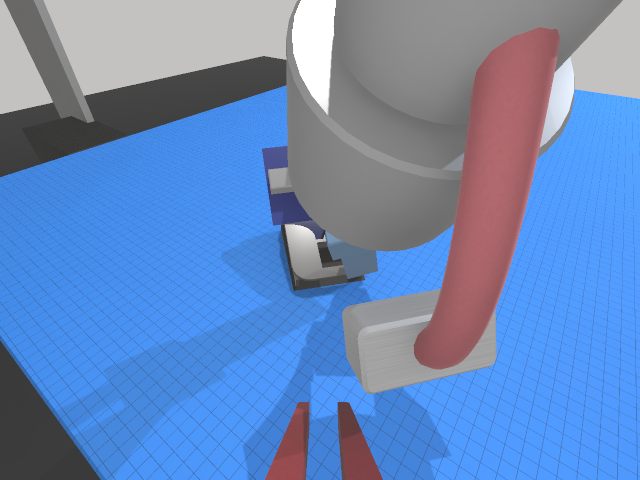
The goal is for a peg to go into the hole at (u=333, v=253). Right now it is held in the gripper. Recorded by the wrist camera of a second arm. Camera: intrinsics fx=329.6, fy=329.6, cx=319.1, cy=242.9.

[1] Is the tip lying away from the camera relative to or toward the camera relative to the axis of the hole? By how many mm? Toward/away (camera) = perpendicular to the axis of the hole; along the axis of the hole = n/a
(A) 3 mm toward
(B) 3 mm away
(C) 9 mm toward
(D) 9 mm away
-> C
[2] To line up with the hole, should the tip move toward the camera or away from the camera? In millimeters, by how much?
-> Away, 9 mm
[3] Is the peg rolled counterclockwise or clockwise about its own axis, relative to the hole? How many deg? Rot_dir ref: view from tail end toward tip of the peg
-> 0°
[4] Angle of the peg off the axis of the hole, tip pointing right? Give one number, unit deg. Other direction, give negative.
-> +14
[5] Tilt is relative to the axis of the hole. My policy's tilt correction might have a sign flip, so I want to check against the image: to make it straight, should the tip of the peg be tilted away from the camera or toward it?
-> The tip should be tilted toward the camera.
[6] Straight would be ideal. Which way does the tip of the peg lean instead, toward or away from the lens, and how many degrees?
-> Away from the lens, 9°
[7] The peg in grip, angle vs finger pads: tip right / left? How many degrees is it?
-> Right, 14°
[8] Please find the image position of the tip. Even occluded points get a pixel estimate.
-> (359, 262)
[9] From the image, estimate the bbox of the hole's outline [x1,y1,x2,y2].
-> [316, 238, 351, 268]
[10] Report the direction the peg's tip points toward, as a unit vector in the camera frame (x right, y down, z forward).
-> [0.19, 0.45, 0.87]
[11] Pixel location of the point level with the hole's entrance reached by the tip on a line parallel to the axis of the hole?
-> (356, 269)
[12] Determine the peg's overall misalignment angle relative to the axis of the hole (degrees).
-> 16°
